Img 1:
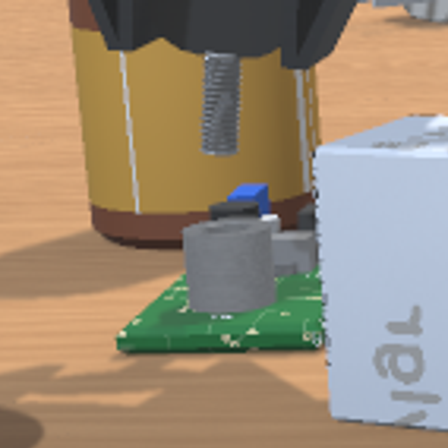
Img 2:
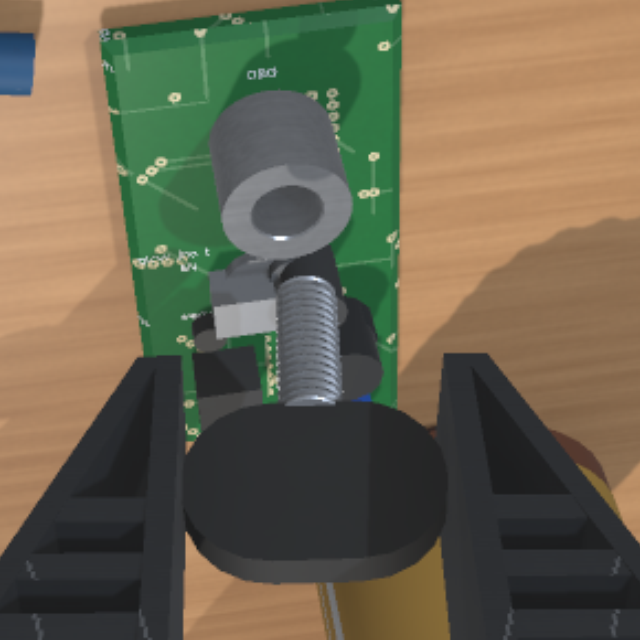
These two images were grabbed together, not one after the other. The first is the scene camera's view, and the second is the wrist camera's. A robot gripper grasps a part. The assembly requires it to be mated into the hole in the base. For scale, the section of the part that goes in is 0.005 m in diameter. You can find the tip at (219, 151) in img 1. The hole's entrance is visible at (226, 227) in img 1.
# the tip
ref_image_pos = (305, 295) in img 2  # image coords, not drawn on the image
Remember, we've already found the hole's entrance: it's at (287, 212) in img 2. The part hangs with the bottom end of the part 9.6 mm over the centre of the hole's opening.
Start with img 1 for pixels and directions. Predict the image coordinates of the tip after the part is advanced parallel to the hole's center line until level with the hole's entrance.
(226, 228)
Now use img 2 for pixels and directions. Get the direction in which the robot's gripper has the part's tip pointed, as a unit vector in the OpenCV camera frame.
[0.00, -0.60, 0.80]
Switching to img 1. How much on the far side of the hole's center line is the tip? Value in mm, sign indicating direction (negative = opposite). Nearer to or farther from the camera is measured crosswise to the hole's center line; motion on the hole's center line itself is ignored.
-0.2
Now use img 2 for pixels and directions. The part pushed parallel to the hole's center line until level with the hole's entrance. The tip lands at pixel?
(287, 211)
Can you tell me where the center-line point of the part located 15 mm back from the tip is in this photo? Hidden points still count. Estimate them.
(312, 448)
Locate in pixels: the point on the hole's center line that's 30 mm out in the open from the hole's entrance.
(354, 514)
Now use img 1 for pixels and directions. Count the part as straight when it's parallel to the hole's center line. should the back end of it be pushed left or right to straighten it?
left
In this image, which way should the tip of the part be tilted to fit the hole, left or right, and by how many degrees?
Right, 7 degrees
